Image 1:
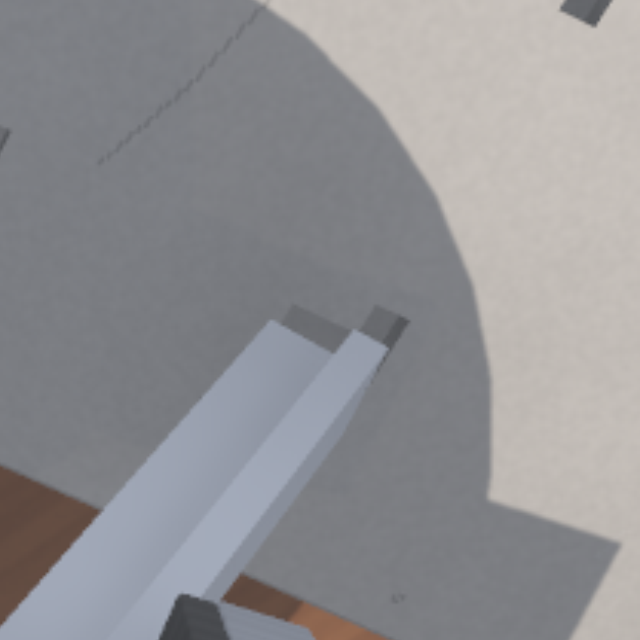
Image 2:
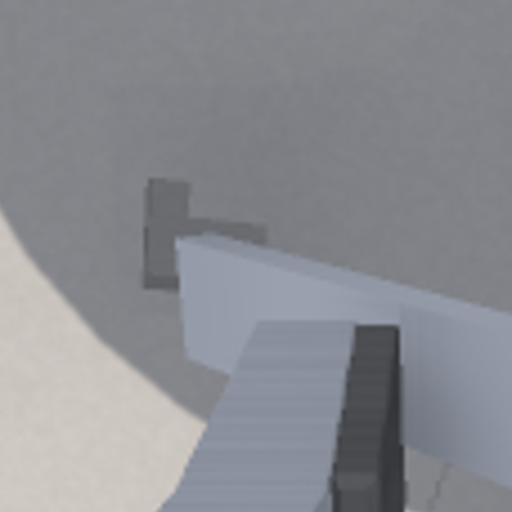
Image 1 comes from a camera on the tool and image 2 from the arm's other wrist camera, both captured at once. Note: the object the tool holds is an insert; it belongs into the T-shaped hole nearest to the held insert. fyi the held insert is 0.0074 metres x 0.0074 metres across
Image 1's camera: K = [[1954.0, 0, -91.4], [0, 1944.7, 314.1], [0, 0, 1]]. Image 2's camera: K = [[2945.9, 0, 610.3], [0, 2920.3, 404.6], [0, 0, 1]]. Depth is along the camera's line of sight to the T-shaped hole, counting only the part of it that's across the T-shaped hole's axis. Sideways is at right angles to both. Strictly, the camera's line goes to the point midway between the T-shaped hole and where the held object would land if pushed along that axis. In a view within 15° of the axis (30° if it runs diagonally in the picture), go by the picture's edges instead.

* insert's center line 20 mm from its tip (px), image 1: [189, 517]
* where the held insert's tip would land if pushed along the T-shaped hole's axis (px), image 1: [297, 324]
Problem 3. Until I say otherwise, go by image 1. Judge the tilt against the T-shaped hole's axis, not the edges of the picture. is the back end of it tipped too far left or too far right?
left
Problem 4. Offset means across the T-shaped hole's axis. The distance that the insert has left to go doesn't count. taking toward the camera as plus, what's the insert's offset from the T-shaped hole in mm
+2.4 mm
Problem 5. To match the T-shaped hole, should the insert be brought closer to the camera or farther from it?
Farther
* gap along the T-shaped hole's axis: 6.7 mm
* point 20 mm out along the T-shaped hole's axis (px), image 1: [393, 474]
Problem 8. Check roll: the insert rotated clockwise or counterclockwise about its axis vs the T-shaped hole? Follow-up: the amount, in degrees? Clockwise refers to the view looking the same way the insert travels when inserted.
6.9 degrees counterclockwise
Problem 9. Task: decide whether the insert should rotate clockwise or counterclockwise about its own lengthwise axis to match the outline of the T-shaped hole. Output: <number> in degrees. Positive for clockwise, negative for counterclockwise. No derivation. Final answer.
6.9
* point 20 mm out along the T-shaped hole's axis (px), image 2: [165, 376]
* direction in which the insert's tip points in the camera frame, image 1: [0.51, -0.42, 0.75]
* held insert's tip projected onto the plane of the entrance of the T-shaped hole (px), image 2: [250, 247]
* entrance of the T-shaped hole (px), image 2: [205, 239]
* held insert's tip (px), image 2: [239, 290]
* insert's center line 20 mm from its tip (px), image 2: [355, 328]
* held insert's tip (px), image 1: [314, 362]
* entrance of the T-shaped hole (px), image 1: [331, 344]
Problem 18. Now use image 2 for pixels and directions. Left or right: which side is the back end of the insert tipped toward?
Right
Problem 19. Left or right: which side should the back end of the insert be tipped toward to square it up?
Left
